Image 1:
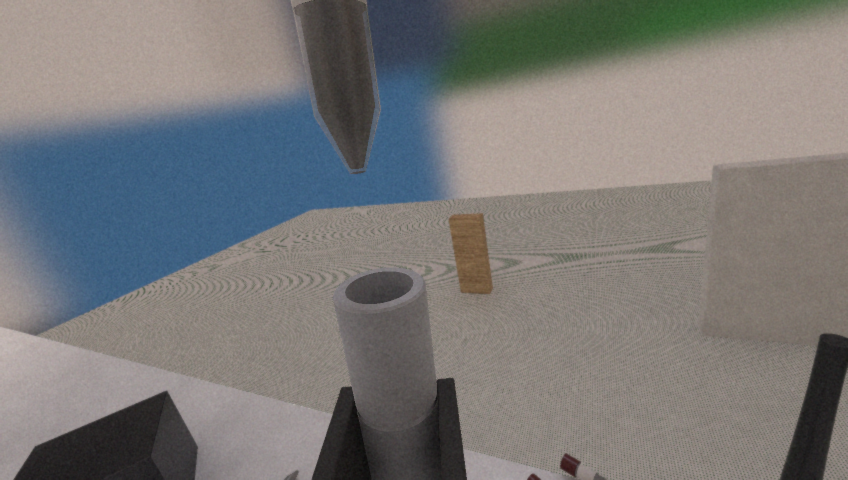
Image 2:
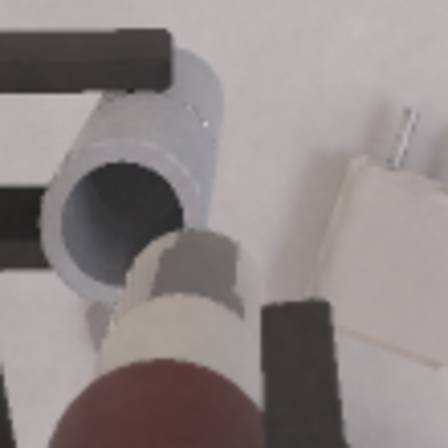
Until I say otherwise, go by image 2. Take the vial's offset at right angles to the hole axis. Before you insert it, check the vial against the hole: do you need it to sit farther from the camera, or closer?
Farther
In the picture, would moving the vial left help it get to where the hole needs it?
Yes
